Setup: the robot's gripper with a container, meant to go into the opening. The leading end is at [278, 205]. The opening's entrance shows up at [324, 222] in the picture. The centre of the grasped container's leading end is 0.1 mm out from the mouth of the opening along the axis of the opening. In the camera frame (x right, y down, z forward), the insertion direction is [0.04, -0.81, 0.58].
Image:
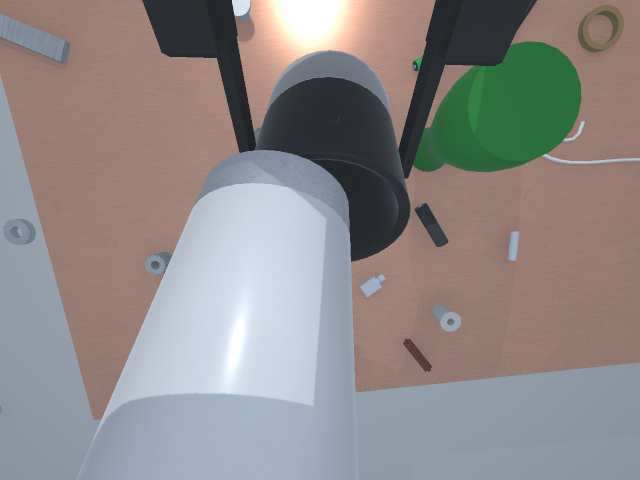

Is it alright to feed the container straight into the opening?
Not yet. Move the container 14 mm right and 6 mm farther from the camera. Then guide it straight in.
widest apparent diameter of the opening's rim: 148 px
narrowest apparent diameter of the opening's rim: 96 px
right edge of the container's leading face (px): [340, 212]
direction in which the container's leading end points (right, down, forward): [0.04, -0.81, 0.58]
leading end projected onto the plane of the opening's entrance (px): [278, 205]
